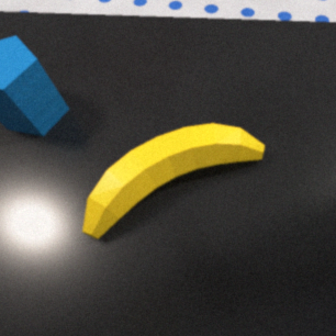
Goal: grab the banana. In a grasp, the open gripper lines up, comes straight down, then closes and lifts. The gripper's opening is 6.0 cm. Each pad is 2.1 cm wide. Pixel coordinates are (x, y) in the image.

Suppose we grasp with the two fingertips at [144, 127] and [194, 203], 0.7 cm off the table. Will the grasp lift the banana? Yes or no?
Yes
